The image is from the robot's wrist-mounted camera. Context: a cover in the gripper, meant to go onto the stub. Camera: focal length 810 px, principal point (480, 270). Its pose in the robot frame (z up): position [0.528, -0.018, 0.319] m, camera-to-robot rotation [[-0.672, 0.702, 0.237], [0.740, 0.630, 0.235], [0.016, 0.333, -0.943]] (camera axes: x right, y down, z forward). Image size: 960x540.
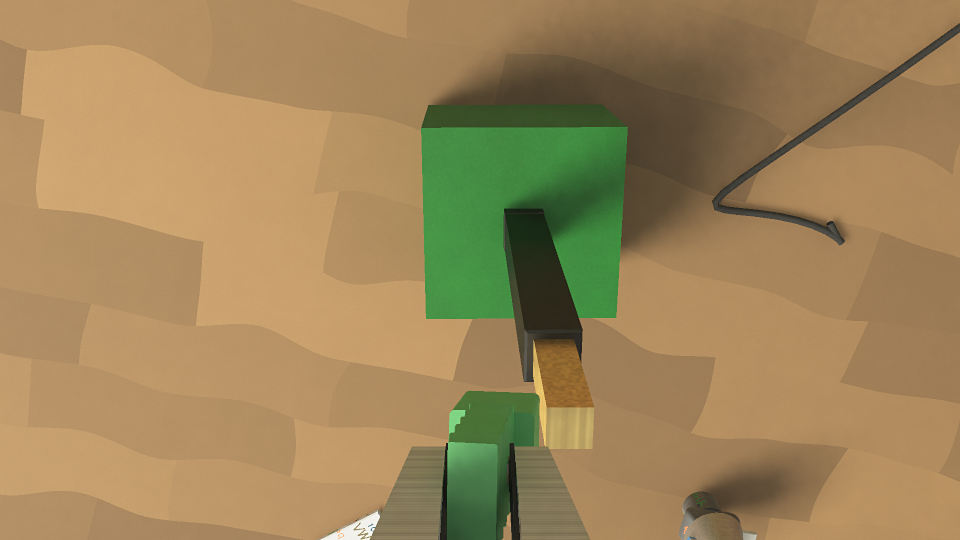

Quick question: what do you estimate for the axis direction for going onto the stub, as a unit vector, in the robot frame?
[0.00, 0.00, -1.00]

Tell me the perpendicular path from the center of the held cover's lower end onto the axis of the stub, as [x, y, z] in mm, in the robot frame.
[-5.1, 13.2, 0.0]

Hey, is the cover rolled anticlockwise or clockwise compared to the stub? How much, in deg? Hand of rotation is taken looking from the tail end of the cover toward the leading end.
0°

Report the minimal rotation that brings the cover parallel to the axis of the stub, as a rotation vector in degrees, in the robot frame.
[-18, 7, 0]

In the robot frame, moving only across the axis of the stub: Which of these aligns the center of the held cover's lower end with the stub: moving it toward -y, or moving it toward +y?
+y

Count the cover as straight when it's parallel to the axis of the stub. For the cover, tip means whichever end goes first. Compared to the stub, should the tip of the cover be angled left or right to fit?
Left.

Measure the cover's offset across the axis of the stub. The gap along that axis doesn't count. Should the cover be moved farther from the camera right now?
Yes

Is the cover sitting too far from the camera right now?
No

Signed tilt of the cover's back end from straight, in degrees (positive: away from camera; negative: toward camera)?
-18°

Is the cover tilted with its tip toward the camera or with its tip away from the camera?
It's tilted 18° with its tip away from the camera.
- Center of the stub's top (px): (569, 428)
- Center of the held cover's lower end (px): (501, 429)
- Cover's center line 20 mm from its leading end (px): (488, 460)
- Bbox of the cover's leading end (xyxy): [463, 390, 540, 468]
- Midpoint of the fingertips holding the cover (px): (479, 463)
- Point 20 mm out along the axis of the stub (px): (584, 491)
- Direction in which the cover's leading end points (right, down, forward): [0.12, -0.04, 0.99]
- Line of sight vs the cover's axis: 14°
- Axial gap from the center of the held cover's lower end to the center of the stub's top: 8.8 mm
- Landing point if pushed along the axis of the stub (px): (499, 404)
